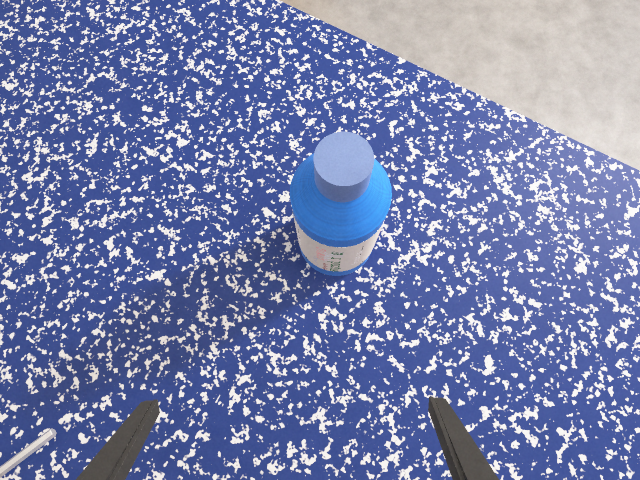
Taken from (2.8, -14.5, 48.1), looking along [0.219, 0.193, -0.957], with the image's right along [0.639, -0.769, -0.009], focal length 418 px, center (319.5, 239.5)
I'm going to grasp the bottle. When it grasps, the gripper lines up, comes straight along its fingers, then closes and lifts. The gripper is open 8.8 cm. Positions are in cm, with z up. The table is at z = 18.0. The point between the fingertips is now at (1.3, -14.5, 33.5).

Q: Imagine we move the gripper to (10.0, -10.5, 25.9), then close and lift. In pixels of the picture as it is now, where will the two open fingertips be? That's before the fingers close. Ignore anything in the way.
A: (271, 218) and (427, 216)

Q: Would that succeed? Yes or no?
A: Yes
